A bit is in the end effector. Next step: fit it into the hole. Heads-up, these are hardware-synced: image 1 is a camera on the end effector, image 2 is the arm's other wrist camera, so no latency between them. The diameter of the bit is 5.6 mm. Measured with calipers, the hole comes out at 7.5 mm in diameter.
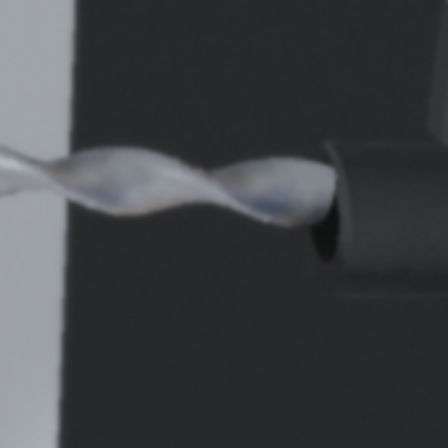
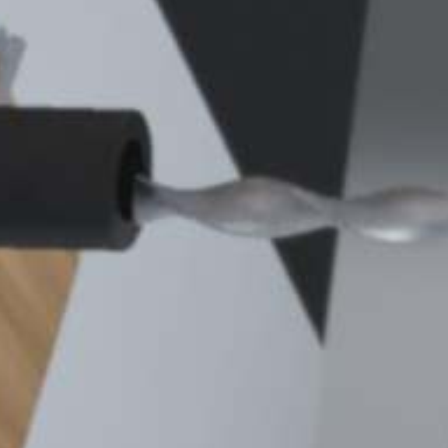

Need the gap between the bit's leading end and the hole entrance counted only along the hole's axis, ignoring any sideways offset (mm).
0.3 mm
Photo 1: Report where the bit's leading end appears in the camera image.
(326,194)
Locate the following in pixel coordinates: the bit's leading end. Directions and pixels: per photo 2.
(137,200)
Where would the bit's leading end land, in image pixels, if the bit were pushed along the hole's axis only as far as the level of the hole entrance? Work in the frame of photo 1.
(329,194)
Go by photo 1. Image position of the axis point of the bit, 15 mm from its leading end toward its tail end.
(149,182)
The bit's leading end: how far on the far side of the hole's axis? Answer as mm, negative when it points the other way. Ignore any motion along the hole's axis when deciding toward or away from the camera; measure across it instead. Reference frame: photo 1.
-1.6
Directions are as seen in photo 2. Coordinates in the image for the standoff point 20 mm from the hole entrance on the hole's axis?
(354,185)
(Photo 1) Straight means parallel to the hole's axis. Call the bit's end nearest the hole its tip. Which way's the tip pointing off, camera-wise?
Away from the camera.
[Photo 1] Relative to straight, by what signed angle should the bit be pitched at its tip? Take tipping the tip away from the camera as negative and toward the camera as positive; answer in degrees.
+2°
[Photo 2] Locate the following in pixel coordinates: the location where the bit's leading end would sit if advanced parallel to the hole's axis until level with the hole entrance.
(134,200)
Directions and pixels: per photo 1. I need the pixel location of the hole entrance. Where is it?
(324,217)
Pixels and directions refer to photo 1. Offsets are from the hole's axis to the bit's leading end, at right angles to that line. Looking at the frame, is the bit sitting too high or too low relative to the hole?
Too high
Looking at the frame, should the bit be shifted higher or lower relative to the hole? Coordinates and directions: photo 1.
Lower
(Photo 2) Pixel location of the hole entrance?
(130,179)
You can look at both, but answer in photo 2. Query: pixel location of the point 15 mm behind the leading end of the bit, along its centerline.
(304,210)
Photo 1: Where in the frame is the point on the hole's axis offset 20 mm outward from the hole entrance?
(88,211)
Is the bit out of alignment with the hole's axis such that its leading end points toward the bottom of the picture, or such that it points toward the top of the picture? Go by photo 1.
down
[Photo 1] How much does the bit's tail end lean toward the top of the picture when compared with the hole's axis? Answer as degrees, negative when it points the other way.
2
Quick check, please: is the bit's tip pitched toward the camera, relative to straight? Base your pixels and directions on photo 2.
Yes
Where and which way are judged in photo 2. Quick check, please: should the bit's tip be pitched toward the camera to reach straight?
No
